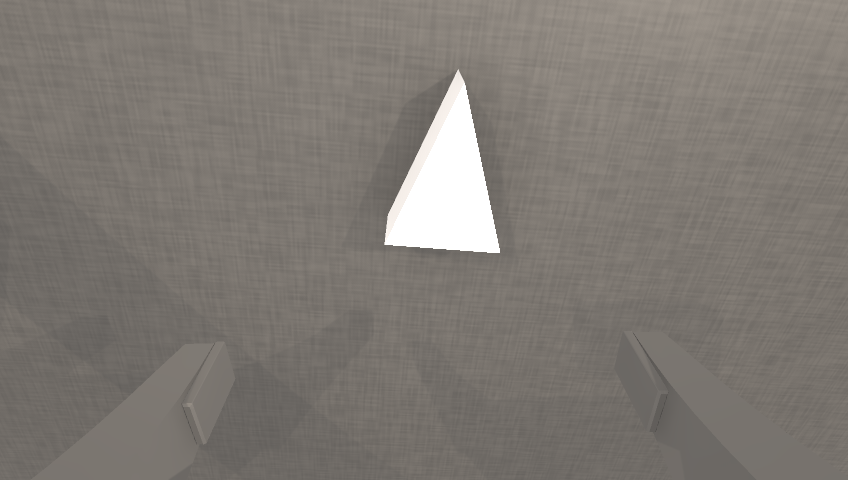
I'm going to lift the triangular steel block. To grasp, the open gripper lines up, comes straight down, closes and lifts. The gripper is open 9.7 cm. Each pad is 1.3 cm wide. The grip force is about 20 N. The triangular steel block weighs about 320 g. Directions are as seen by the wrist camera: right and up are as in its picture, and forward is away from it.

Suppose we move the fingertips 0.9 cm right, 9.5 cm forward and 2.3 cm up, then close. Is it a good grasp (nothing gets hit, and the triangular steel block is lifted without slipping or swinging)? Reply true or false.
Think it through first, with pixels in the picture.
Open fingertips: (336, 254) and (551, 249)
Their height above the table: 0.7 cm
Way in: clear.
Between the pads: nothing. They close 0.4 cm to the side of it.
Answer: false
